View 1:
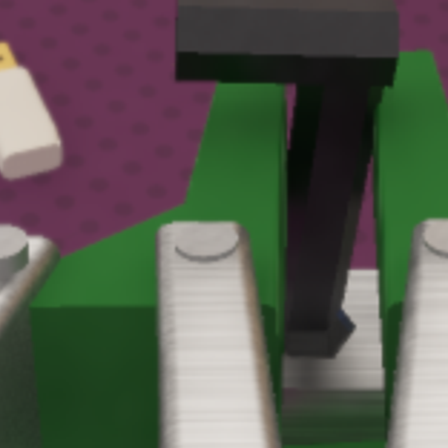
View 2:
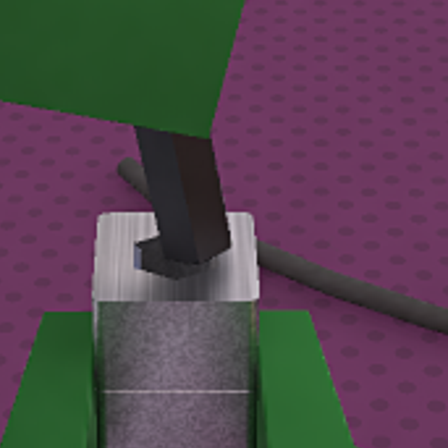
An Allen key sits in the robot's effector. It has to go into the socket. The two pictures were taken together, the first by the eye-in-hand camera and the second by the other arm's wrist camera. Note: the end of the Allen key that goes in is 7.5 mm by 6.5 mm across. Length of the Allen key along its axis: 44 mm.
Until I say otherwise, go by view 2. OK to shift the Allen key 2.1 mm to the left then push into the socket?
Not yet. Tilt the Allen key's back end 10° to the right and 4° further from the camera, pivoting on its tip. Roll it 2° clockwise, as seen from its back end. Then make that move, and guide it straight in.
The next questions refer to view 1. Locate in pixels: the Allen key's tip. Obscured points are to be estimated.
(305, 305)
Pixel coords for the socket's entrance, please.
(309, 326)
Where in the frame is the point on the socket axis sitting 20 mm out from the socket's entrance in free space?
(315, 177)
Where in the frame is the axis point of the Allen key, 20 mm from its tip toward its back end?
(324, 185)
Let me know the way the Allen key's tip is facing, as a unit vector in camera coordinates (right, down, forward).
[-0.09, 0.68, 0.73]
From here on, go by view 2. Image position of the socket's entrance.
(175, 254)
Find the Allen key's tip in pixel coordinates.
(197, 246)
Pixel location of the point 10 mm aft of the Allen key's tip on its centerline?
(178, 157)
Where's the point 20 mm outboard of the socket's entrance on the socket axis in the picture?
(174, 61)
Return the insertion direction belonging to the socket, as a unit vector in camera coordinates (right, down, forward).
[0.01, 0.87, 0.50]
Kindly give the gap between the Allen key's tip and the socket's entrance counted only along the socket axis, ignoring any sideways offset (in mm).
0.7 mm
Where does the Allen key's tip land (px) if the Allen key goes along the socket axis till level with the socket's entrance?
(197, 252)
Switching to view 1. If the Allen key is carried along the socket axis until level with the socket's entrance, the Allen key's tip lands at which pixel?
(304, 310)
